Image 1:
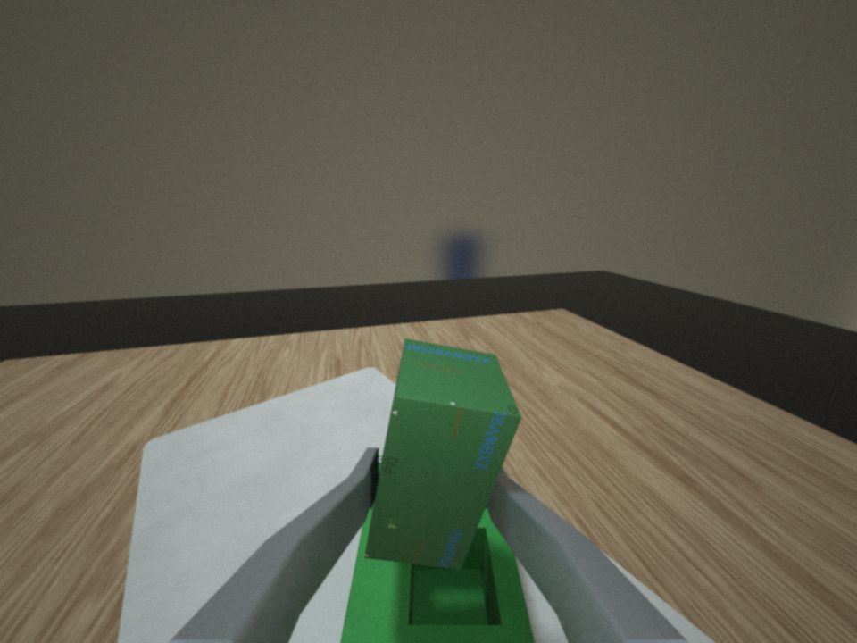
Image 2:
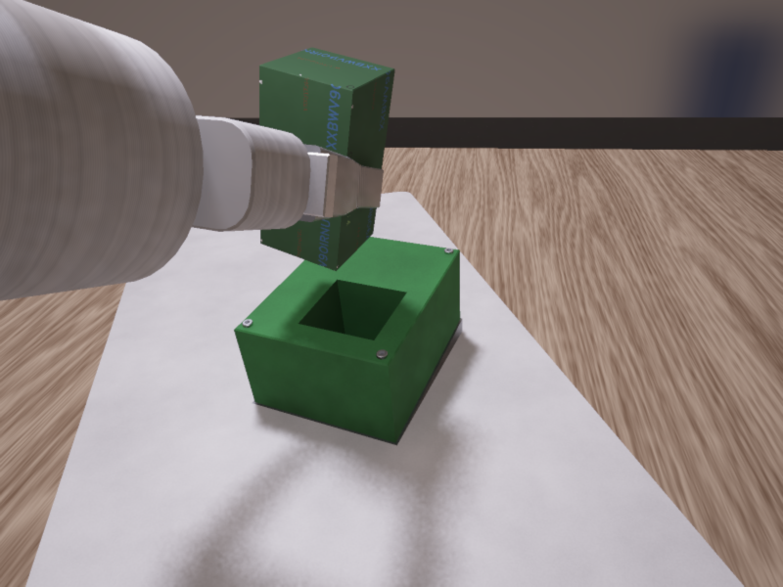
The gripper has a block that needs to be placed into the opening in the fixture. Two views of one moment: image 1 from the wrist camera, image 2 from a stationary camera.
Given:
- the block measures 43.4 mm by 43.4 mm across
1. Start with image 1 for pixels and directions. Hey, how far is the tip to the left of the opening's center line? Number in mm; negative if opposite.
20
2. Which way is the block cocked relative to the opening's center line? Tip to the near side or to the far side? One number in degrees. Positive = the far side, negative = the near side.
-3
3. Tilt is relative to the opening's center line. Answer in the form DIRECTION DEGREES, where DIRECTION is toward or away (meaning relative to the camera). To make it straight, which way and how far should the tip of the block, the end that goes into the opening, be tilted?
away 3
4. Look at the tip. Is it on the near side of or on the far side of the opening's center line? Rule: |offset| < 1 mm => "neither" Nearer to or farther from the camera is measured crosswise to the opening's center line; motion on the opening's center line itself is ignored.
far side
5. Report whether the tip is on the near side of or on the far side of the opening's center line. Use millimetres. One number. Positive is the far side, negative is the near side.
6
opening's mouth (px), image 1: [451, 570]
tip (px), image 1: [414, 516]
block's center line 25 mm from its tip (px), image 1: [424, 482]
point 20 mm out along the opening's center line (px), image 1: [453, 549]
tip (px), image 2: [318, 239]
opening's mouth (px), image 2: [354, 307]
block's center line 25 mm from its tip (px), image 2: [321, 196]
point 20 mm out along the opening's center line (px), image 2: [349, 276]
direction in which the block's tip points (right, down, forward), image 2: [-0.13, 0.80, 0.59]
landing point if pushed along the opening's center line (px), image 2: [328, 294]
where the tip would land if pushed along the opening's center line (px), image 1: [415, 556]
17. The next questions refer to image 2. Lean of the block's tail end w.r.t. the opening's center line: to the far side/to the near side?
near side
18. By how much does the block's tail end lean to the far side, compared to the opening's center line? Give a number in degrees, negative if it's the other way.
-4
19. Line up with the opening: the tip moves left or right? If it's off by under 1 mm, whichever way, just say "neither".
right
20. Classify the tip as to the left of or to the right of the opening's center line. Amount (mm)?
13 mm left
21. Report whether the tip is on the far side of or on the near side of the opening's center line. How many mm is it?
16 mm to the far side
